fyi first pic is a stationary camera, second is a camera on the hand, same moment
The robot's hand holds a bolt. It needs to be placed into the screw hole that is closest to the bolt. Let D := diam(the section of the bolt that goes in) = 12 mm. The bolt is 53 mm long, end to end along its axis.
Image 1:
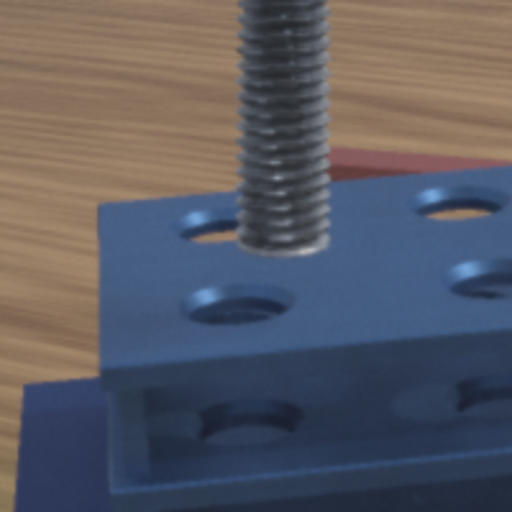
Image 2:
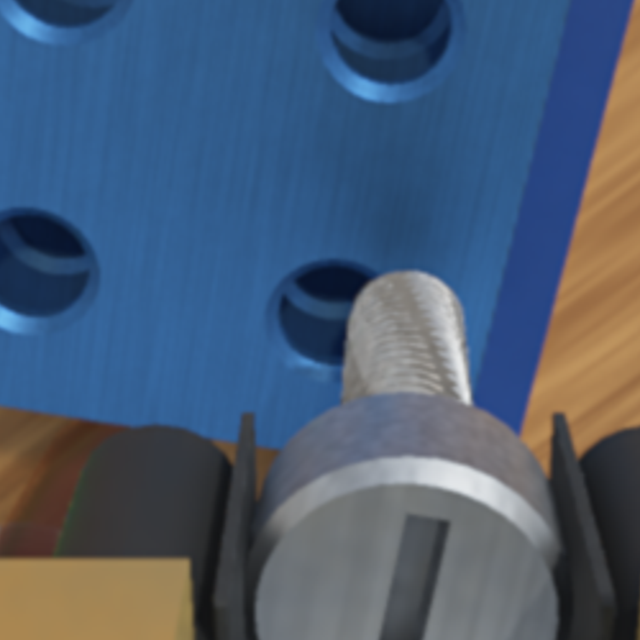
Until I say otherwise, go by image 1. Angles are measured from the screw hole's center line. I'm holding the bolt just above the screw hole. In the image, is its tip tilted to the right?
No
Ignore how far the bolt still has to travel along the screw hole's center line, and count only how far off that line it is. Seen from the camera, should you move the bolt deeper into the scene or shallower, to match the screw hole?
Deeper
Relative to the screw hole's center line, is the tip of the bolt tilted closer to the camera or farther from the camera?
Closer
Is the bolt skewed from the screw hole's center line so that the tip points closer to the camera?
Yes
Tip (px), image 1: [282, 246]
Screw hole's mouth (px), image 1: [236, 303]
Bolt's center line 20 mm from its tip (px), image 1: [283, 89]
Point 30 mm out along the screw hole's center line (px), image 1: [219, 76]
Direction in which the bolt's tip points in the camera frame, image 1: [-0.01, 0.99, 0.13]
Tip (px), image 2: [406, 321]
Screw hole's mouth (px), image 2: [333, 321]
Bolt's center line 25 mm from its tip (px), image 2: [406, 430]
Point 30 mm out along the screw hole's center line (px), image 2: [328, 471]
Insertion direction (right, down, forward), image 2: [0.00, -0.38, 0.93]
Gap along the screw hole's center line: 9.2 mm
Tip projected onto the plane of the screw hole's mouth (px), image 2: [403, 283]
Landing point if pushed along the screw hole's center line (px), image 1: [287, 317]
